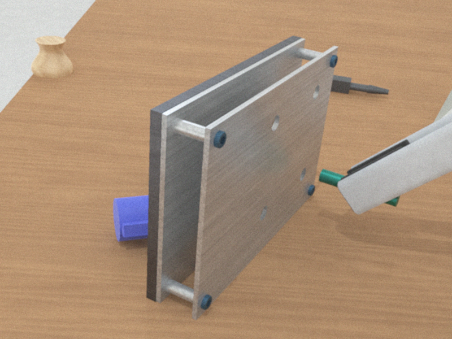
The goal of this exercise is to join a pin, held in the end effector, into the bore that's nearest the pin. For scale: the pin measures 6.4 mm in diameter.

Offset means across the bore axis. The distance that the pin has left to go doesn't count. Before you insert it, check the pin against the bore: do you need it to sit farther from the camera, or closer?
Farther

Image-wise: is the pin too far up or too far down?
Too far up
